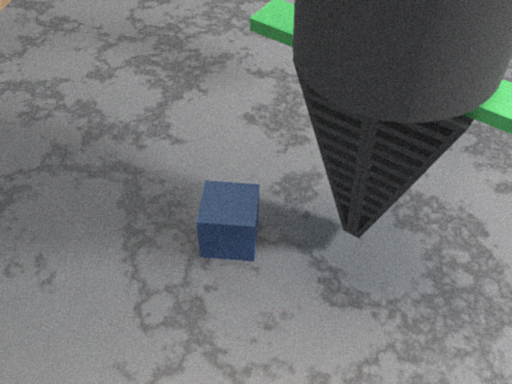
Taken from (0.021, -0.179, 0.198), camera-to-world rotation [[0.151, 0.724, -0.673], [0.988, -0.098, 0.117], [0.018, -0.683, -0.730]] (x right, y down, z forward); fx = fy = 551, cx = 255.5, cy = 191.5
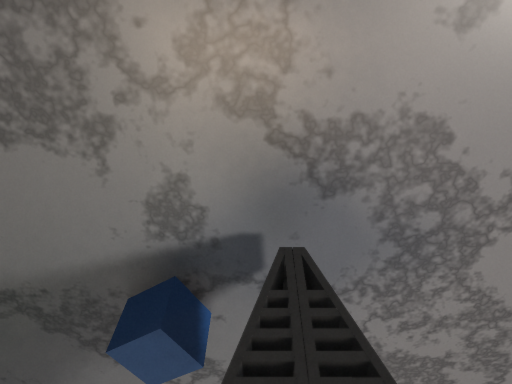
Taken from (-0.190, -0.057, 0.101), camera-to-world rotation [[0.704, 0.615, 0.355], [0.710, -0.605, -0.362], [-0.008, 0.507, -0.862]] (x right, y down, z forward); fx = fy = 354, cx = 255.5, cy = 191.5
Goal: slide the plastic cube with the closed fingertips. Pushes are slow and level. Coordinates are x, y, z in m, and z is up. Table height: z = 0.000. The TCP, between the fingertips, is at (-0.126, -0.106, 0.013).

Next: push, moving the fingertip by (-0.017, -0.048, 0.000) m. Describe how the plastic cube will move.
It slides, and turns counterclockwise by about 35° (seen from above).

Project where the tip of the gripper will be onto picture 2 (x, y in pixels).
(159, 310)

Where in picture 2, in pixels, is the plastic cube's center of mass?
(163, 330)

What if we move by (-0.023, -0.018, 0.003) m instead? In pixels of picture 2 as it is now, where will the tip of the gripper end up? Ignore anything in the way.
(202, 262)

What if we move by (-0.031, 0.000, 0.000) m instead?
(221, 209)

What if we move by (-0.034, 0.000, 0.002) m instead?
(212, 207)
